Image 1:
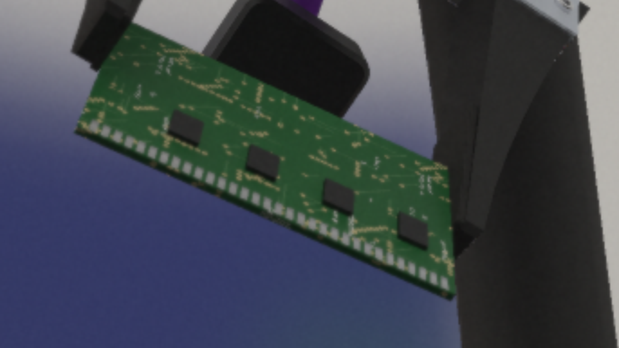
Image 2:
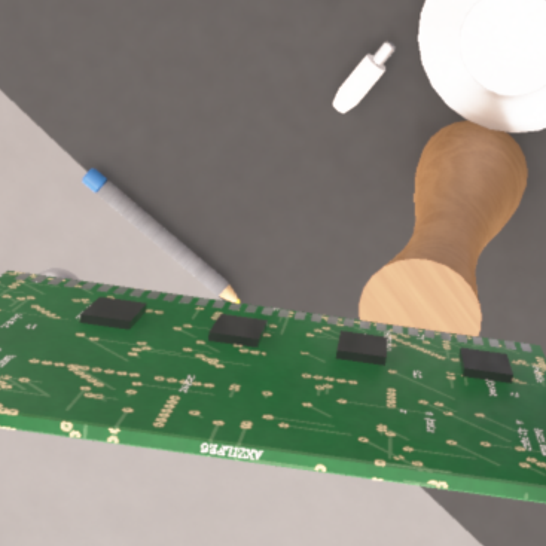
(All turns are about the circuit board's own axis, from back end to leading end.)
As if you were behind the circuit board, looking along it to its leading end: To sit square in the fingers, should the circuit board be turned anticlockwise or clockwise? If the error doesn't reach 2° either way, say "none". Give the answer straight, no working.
anticlockwise
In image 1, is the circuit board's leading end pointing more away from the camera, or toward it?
toward
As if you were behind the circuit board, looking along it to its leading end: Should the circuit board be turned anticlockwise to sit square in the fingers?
yes
